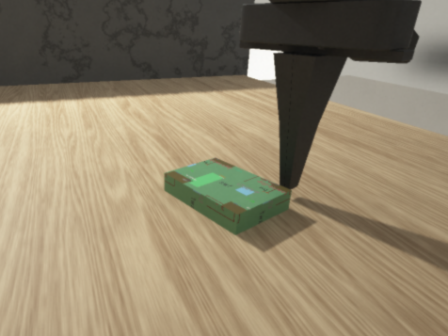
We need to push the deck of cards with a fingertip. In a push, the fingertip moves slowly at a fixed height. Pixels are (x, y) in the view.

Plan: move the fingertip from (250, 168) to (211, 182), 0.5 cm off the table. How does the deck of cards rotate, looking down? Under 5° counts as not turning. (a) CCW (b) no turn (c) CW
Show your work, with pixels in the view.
In the view, it goes mostly left.
The center of mass is at (223, 190).
The push's line passes above the center of mass.
Pushing left, above the center of mass, turns it counterclockwise.
Answer: a
